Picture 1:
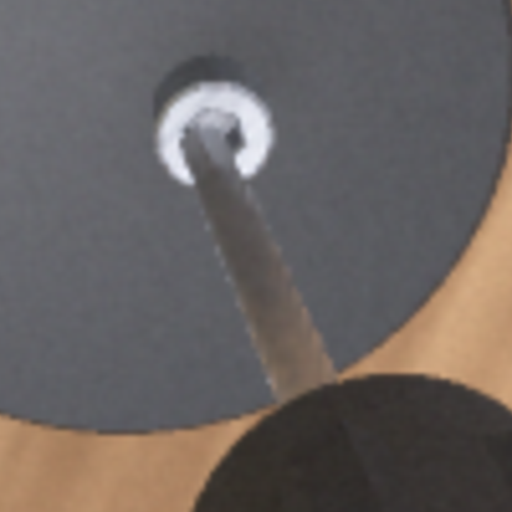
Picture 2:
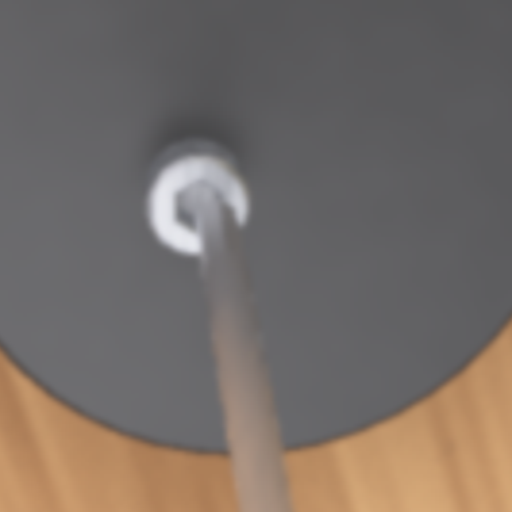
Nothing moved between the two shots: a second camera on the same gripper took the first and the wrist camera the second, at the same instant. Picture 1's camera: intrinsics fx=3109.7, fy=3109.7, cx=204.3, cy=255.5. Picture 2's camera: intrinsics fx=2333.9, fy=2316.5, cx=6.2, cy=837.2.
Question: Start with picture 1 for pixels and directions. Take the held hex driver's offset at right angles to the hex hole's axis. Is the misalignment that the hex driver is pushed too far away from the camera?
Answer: No
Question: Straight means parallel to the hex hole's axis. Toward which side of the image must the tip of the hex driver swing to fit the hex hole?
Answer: Right
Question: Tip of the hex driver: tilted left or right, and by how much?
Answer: Left by 5°
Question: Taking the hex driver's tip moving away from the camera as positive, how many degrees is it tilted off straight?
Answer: 5°
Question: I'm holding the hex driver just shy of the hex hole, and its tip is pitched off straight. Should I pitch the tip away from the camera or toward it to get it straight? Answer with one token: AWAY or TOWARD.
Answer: TOWARD
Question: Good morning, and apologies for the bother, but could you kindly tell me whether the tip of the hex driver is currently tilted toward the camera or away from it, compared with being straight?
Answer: Away
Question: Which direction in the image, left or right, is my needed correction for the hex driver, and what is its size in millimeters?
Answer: Right, 1 mm
